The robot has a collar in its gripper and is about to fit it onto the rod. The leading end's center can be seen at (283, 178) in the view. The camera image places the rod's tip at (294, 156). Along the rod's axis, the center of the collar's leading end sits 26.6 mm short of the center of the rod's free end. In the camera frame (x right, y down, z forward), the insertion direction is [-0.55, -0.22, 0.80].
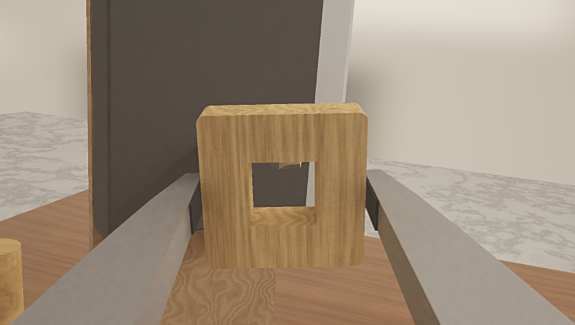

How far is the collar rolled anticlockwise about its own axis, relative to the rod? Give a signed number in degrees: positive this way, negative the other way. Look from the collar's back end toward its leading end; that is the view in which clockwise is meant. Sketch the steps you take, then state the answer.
Across its leading end, its midline runs from (208, 179) to (358, 176)
Matched to the rod, that would run from (207, 171) to (358, 184)
So it's rolled about 7° anticlockwise
=> +7

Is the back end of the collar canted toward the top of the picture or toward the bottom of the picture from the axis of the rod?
down

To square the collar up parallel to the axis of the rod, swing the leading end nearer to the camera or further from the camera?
nearer

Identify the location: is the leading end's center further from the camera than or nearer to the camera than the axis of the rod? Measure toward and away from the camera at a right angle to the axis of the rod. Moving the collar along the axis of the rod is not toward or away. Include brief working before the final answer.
Leading end at (283, 178), rod at (294, 156)
Gap along the axis ≈ 26.6 mm
Pushed straight on, it lands at (234, 155)
Its miss has a component of 54.8 px nearer to the camera
Scale that way ≈ 2.62 px/mm
Offset = 54.8 / 2.62 = 20.9 mm
=> nearer

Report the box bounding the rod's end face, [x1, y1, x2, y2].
[286, 148, 301, 164]

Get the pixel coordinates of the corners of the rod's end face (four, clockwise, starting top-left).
(288, 149), (301, 148), (300, 163), (286, 164)

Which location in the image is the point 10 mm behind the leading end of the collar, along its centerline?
(283, 192)

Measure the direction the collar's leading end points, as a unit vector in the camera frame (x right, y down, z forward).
[0.00, -0.31, 0.95]
